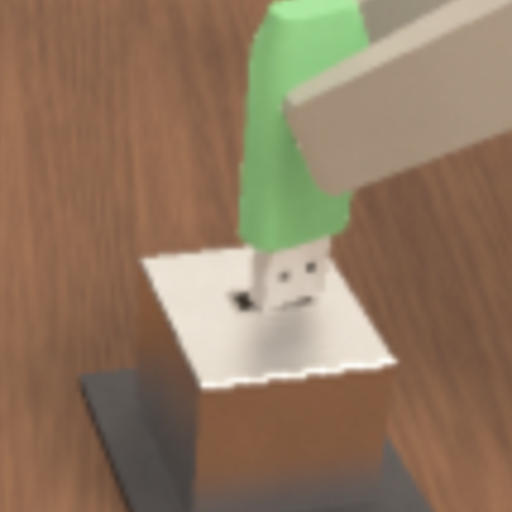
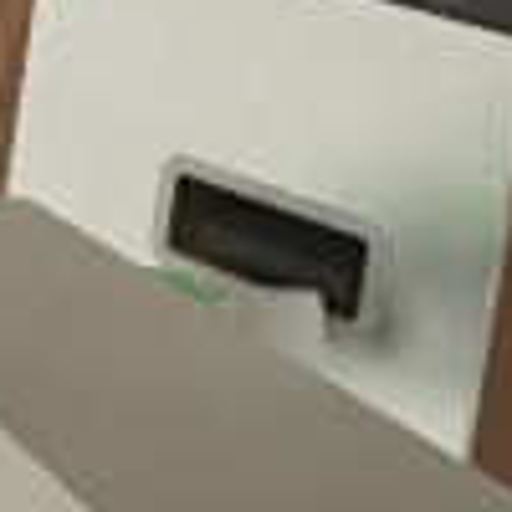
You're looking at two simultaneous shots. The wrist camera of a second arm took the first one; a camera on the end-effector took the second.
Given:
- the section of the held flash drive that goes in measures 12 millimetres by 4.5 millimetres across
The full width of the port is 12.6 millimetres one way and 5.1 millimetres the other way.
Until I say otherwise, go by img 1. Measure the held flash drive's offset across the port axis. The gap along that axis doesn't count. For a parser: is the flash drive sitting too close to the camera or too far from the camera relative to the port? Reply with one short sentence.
It is too close to the camera.

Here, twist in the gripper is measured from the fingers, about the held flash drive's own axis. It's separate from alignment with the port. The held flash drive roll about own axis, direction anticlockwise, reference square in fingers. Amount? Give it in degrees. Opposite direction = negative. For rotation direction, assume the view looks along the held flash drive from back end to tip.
22

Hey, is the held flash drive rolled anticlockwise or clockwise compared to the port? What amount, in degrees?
17° anticlockwise

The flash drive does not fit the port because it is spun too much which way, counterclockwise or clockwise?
counterclockwise

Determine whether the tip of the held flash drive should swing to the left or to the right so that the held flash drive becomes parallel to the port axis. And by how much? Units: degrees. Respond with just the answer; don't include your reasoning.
0°
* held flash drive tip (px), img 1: [286, 295]
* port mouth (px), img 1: [272, 298]
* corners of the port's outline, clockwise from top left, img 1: [231, 294], [304, 285], [314, 302], [240, 311]
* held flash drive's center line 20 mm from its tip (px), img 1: [297, 185]
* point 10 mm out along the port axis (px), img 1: [277, 245]
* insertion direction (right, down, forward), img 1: [-0.03, 0.77, 0.64]
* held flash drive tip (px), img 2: [231, 324]
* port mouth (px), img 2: [264, 245]
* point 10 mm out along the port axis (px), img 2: [152, 258]
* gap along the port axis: 3 mm
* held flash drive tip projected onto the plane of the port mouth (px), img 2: [265, 319]
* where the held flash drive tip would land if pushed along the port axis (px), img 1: [285, 311]

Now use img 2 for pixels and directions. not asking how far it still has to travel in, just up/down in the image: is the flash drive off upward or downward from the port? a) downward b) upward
a

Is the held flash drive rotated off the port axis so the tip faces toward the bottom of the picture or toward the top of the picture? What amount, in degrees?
0°
